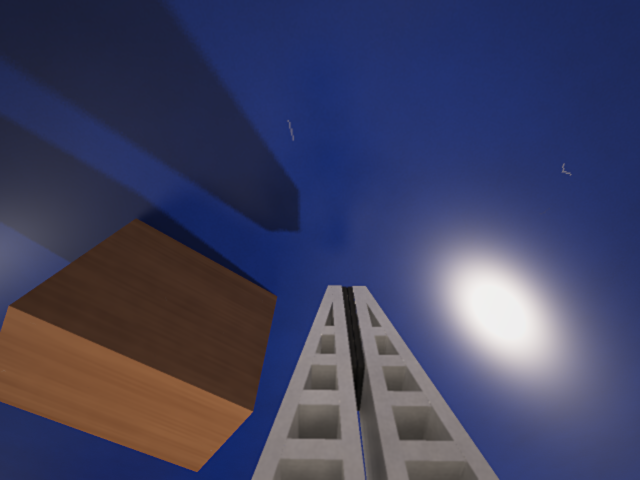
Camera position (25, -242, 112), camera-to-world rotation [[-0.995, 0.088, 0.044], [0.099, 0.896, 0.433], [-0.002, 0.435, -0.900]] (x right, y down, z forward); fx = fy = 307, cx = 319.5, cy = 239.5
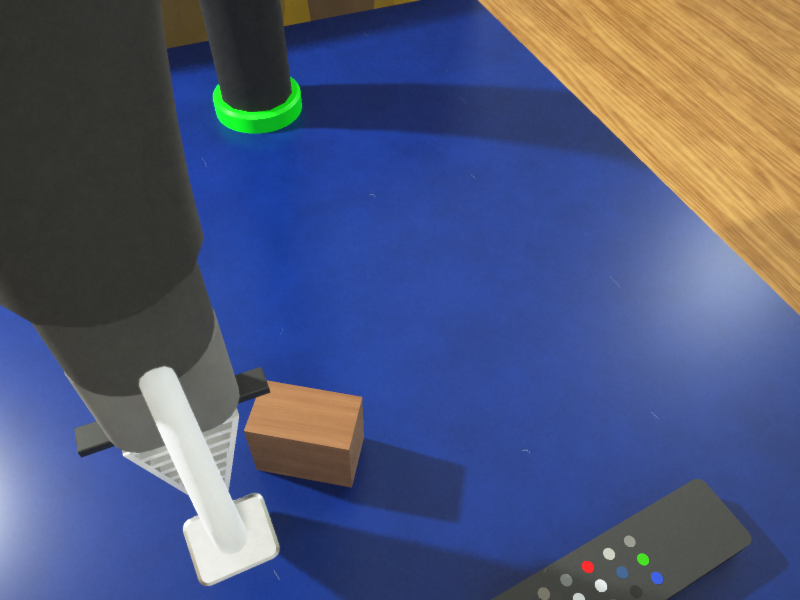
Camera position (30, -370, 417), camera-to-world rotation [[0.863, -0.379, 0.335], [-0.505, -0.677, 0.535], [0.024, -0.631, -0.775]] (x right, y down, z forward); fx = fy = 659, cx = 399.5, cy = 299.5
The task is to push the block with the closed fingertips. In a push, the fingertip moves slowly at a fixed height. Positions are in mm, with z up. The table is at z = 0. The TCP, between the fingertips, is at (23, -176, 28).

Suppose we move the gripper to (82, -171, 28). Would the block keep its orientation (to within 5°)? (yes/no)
no

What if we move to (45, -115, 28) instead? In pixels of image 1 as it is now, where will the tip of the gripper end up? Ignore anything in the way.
(303, 422)

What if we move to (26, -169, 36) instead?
(340, 338)

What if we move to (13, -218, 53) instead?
(388, 213)

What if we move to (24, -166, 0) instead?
(339, 284)
